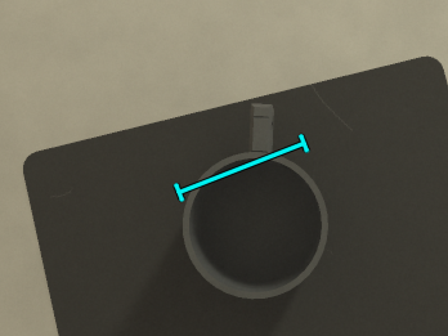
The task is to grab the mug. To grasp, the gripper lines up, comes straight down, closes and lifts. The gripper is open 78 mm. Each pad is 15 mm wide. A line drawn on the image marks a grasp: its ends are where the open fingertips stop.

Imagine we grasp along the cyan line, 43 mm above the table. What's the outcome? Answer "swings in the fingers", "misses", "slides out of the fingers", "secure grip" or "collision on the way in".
secure grip
